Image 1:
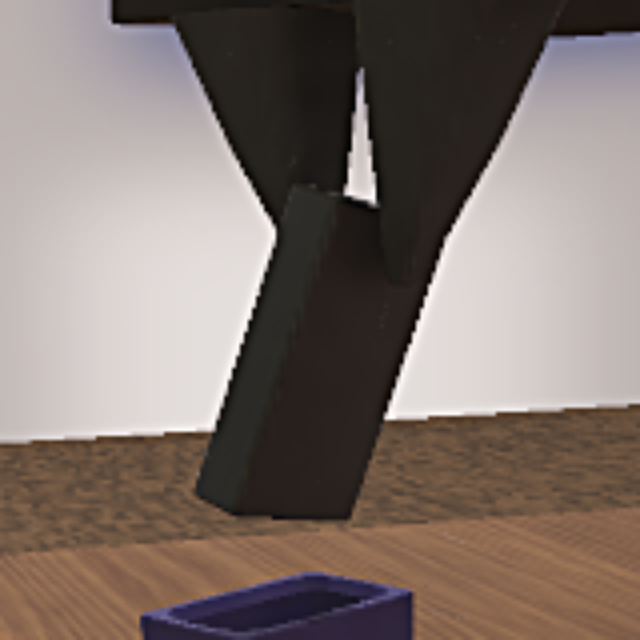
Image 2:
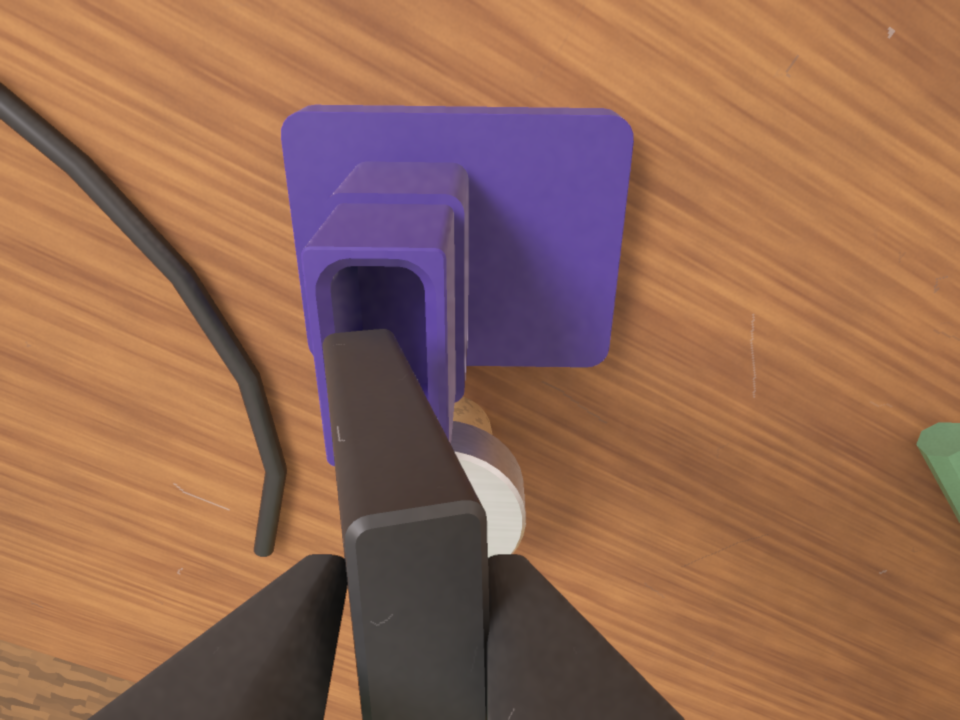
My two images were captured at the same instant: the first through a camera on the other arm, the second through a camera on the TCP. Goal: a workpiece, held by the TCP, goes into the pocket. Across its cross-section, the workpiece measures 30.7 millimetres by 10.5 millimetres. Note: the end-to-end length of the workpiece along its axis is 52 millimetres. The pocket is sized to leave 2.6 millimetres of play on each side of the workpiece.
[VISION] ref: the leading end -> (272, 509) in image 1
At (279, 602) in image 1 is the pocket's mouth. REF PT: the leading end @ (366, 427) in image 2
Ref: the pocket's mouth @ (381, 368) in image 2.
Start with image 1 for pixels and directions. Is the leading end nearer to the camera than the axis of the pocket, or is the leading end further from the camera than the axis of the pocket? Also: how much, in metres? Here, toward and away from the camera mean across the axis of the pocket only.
nearer, 0.0011 m
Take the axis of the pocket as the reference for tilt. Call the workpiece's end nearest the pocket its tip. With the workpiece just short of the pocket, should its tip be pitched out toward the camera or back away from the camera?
Out toward the camera
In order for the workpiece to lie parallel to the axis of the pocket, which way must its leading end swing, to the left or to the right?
right
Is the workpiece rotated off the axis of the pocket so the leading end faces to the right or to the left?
left
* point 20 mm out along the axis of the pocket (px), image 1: (278, 481)
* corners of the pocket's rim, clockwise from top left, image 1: (168, 613), (314, 576), (386, 591), (241, 631)
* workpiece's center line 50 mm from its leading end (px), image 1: (370, 216)
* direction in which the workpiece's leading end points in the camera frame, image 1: [-0.29, 0.94, 0.16]
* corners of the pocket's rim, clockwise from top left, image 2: (325, 269), (422, 271), (429, 453), (345, 452)
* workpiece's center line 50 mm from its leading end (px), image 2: (423, 666)
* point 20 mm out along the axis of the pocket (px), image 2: (360, 435)
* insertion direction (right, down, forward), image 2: [0.01, -0.48, 0.88]
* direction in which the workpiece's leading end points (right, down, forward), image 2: [-0.26, -0.29, 0.92]
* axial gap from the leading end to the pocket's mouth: 0.0157 m
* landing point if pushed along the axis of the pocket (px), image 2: (381, 375)
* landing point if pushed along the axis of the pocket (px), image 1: (273, 603)
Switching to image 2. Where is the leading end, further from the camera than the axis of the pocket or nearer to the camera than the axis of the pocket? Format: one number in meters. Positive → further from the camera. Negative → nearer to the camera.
0.0014
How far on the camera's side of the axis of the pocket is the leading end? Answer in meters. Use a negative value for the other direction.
-0.0014
